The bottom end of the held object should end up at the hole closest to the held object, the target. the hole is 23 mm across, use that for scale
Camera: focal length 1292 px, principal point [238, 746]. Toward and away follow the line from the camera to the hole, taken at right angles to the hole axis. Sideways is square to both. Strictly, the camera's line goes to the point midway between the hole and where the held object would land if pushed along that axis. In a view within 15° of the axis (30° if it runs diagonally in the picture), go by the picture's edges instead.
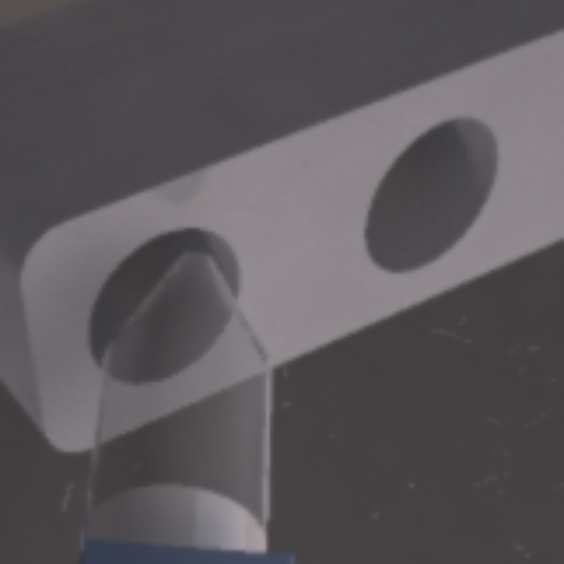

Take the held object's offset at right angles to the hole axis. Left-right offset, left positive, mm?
-6.2 mm
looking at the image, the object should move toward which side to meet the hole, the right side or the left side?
the left side
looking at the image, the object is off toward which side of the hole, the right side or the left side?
the right side
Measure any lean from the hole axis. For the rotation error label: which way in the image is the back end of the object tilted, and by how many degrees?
Left, 30.9°
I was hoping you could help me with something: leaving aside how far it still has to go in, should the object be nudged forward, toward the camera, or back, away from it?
back
